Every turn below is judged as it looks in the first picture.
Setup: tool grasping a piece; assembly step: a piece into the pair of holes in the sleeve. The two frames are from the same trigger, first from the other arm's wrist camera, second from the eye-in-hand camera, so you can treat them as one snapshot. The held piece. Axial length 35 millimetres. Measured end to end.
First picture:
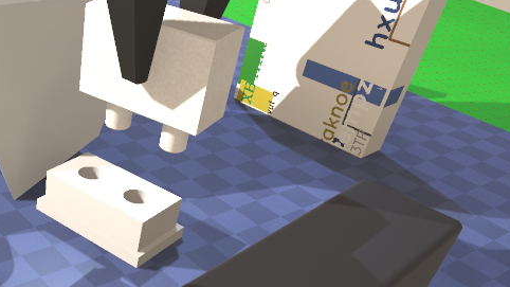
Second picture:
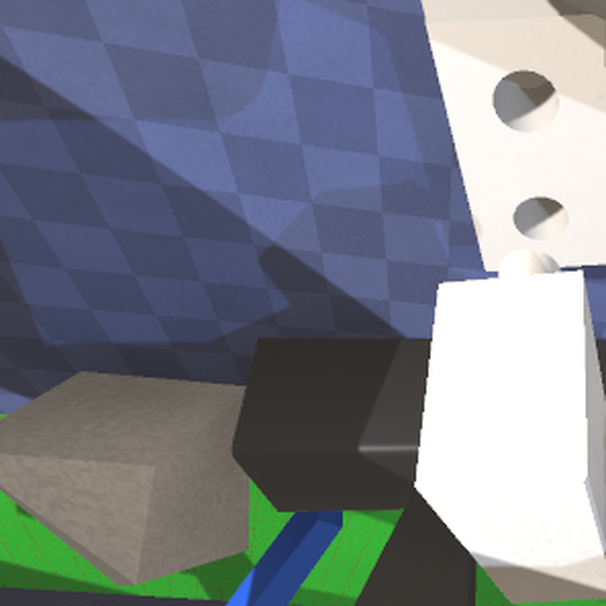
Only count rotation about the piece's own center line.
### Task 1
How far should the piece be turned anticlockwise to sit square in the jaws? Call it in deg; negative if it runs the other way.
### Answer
-9

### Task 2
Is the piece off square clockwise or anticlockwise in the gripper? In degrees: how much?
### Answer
9 deg anticlockwise

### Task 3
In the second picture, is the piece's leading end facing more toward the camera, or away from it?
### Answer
Away
